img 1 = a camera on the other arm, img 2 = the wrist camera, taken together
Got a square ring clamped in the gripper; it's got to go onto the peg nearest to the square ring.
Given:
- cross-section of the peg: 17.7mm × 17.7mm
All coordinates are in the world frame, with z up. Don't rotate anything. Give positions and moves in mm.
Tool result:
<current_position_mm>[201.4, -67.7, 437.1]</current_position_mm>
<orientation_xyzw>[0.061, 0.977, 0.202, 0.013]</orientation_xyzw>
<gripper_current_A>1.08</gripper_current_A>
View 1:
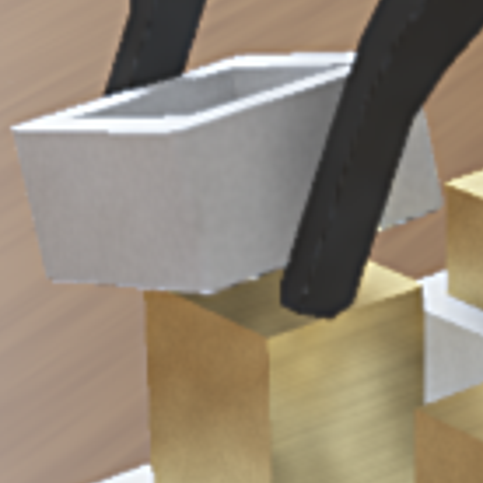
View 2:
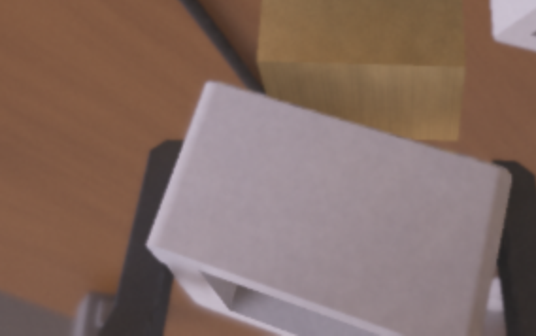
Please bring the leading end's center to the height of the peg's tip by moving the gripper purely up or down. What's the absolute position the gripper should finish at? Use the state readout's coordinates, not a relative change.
[201.4, -67.7, 432.6]

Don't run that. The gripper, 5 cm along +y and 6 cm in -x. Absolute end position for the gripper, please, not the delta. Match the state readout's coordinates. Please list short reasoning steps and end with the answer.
Now at [201.4, -67.7, 437.1]
Move by [-60.0, 50.0, 0.0]
x: 201.4 - 60.0 = 141.4
y: -67.7 + 50.0 = -17.7
z: 437.1 + 0.0 = 437.1
So: [141.4, -17.7, 437.1]
